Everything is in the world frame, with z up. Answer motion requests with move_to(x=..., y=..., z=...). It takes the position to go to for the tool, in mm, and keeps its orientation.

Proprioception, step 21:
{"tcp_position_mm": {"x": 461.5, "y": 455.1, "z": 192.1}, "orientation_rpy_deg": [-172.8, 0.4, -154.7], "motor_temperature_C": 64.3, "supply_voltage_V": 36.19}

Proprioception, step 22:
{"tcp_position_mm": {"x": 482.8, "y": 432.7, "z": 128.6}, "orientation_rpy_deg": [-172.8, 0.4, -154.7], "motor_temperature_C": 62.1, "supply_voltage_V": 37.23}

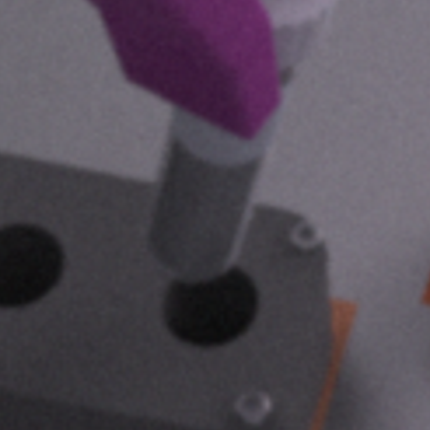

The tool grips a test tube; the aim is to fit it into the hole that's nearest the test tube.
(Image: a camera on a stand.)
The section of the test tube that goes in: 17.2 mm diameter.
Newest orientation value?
[-172.8, 0.4, -154.7]
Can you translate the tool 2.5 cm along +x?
move_to(x=507.8, y=432.7, z=128.6)
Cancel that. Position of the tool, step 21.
{"x": 461.5, "y": 455.1, "z": 192.1}
